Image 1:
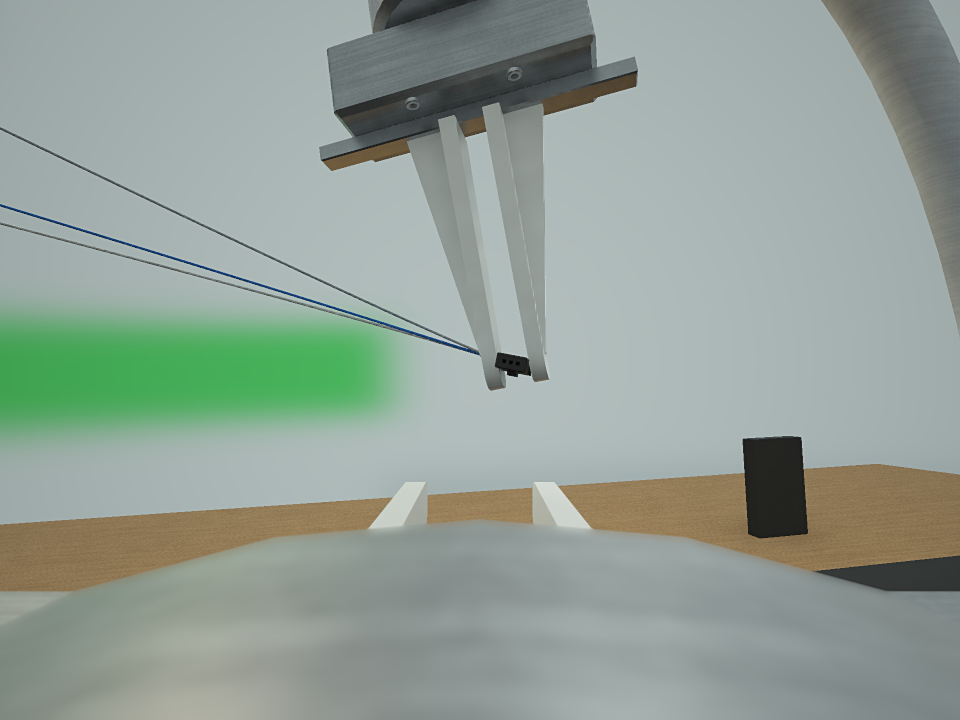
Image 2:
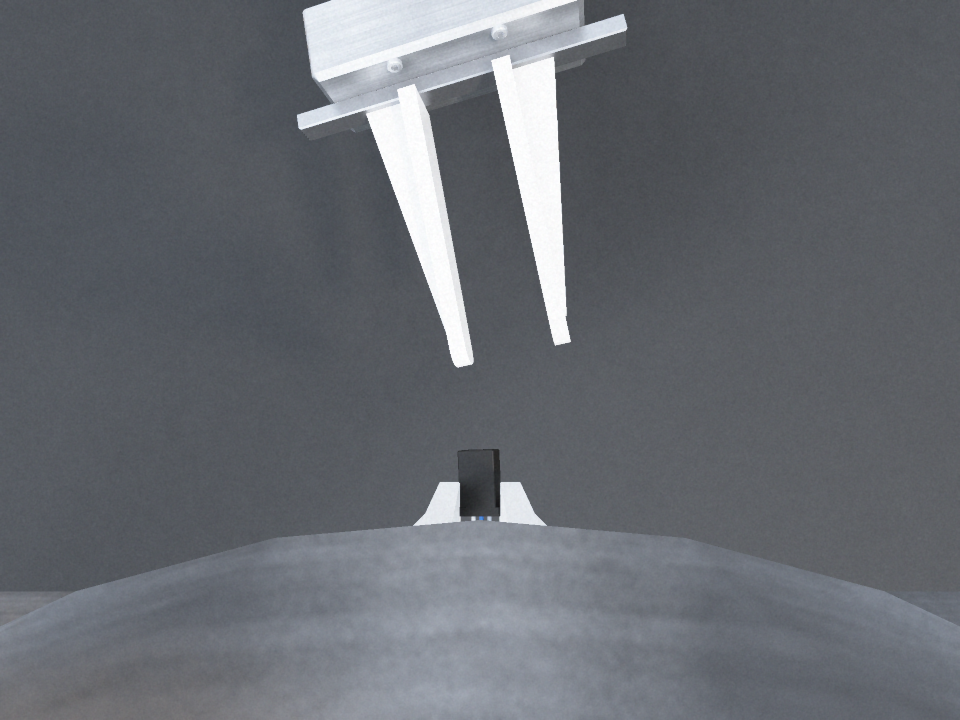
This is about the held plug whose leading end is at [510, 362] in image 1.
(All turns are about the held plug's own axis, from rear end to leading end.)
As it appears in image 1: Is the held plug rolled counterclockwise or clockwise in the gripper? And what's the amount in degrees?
Clockwise, 21.9°
